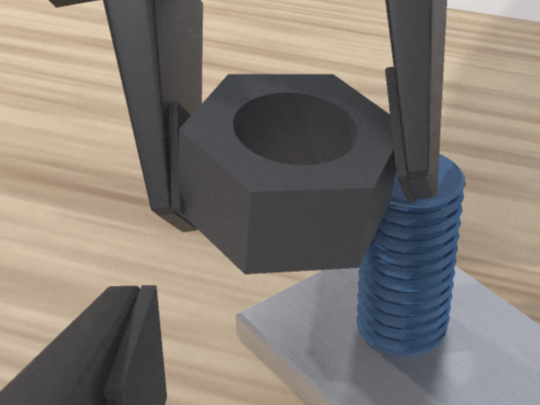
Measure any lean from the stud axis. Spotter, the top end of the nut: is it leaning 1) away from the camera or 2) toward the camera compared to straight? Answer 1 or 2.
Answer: 2
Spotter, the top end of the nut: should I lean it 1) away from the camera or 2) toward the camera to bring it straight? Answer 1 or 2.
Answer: 1
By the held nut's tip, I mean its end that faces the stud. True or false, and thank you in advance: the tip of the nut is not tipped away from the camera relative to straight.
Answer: False
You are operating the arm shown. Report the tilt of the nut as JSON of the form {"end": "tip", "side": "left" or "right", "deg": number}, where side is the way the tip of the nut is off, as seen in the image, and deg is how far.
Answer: {"end": "tip", "side": "left", "deg": 6}
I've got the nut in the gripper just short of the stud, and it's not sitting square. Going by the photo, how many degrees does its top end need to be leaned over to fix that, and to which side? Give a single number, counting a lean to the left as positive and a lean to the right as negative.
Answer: 6°
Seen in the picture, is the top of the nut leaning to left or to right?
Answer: right
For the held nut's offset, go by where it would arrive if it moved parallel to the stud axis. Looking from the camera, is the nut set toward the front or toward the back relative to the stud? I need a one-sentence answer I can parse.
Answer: It is set toward the front.
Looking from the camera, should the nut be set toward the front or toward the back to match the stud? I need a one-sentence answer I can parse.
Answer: It should be set toward the back.
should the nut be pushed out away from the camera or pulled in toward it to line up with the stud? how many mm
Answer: pushed out away from the camera, 19.7 mm
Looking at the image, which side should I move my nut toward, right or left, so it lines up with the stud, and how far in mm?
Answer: Right, 27.3 mm
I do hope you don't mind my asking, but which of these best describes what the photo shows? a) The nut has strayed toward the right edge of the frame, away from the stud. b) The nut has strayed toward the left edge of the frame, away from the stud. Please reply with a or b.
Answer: b
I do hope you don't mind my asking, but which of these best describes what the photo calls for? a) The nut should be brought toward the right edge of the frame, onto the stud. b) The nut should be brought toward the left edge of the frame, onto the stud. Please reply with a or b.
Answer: a
